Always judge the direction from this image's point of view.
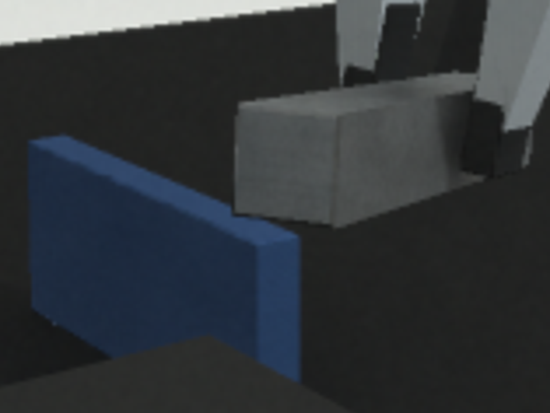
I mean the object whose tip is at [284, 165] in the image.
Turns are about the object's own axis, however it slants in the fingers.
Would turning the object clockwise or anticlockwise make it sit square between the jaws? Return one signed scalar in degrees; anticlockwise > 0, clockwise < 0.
-9

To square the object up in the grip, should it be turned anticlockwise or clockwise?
clockwise
